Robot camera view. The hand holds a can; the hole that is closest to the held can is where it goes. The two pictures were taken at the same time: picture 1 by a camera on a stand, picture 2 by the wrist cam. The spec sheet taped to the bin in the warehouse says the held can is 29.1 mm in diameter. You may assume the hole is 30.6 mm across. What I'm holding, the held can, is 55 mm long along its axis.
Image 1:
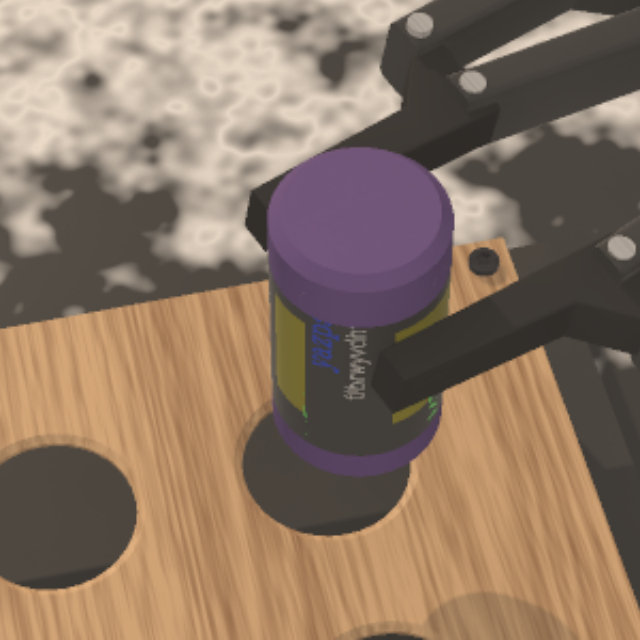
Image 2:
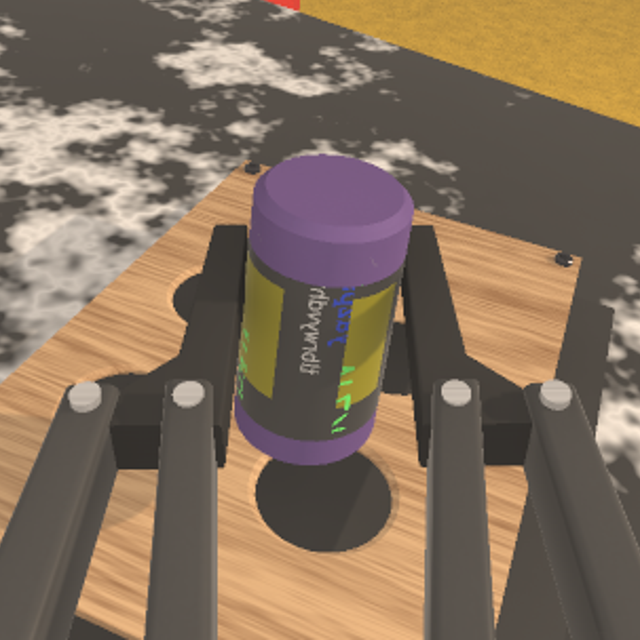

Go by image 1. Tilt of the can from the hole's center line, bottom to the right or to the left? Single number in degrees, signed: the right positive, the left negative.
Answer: 0
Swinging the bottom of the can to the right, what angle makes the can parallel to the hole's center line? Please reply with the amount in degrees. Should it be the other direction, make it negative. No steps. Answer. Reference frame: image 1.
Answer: 0
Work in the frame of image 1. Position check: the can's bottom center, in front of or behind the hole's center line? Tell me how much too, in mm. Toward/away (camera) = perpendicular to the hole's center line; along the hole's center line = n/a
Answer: in front, 4 mm
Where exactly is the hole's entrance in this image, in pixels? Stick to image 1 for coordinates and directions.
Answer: (326, 460)
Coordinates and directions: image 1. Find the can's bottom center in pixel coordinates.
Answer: (356, 411)
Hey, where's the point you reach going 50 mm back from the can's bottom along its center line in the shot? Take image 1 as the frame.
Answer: (360, 231)
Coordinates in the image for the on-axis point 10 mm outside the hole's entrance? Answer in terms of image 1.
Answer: (326, 430)
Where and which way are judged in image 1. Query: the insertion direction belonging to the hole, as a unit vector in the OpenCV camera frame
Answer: [0.05, 0.65, 0.76]
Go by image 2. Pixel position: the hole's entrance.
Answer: (324, 489)
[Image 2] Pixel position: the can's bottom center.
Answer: (303, 416)
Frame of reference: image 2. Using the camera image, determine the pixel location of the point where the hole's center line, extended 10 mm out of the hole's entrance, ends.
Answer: (329, 457)
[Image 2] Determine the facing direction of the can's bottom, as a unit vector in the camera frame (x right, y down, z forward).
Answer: [-0.13, 0.89, 0.45]
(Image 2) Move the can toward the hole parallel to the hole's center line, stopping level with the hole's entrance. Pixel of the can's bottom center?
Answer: (294, 493)
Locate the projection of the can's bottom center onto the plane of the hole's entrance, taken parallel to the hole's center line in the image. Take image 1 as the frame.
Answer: (354, 482)
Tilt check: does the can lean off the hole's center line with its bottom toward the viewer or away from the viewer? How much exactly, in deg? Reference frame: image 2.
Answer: 0°
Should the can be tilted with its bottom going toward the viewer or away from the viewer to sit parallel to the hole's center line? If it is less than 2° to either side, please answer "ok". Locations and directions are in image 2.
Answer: ok
